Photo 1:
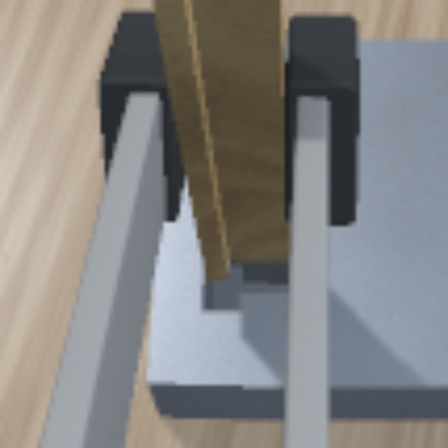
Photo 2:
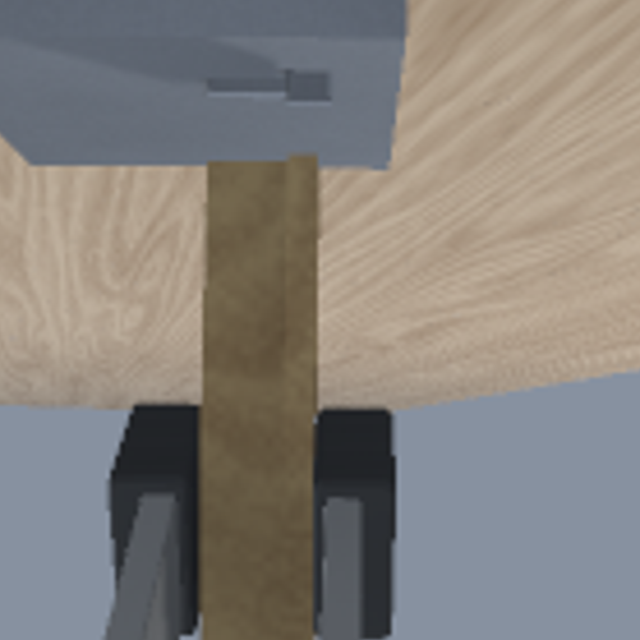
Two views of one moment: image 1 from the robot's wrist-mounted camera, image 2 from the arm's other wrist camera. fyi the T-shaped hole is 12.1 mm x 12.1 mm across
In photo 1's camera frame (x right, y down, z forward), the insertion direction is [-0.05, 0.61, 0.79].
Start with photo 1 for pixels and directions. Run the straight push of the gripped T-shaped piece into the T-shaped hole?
Yes. It's lined up and straight, so push it straight in.
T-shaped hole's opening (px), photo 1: (251, 267)
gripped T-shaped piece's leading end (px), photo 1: (250, 242)
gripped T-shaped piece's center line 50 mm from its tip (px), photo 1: (225, 21)
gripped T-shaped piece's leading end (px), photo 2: (264, 166)
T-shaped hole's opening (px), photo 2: (268, 88)
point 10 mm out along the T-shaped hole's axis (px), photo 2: (264, 187)
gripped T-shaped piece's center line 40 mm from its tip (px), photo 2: (258, 583)
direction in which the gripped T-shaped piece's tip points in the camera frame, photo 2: [0.01, -0.99, 0.10]
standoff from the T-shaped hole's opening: 7.9 mm
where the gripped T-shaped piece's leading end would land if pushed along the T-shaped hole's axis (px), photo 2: (267, 88)
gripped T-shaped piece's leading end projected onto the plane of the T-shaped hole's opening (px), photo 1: (252, 267)
